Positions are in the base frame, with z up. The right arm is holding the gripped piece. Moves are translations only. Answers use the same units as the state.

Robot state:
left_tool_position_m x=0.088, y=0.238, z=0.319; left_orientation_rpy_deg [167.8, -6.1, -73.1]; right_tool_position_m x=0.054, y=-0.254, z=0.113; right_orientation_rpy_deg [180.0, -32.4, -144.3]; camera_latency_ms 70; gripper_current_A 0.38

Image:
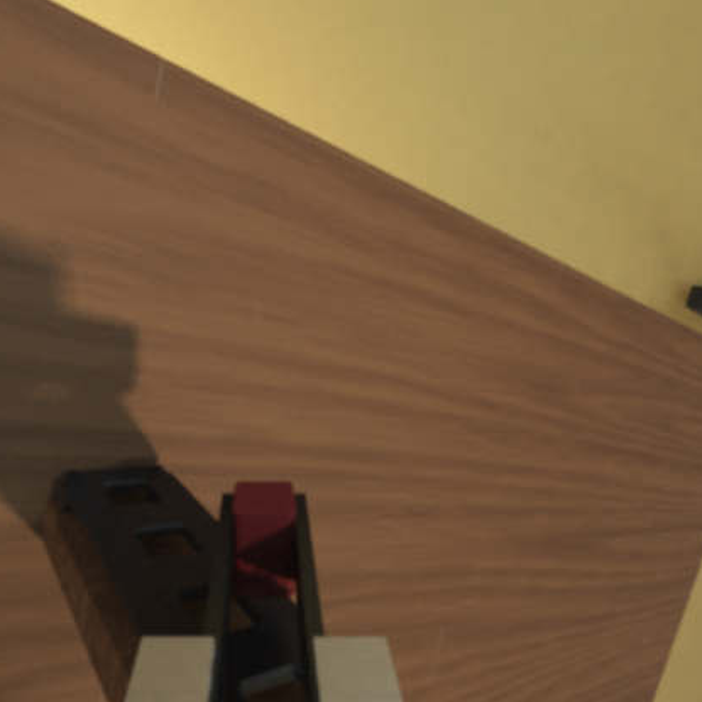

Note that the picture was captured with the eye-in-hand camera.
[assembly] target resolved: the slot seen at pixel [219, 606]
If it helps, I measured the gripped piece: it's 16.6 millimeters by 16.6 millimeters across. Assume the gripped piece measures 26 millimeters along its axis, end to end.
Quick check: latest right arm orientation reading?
[180.0, -32.4, -144.3]

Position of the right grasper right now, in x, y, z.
x=0.054, y=-0.254, z=0.113
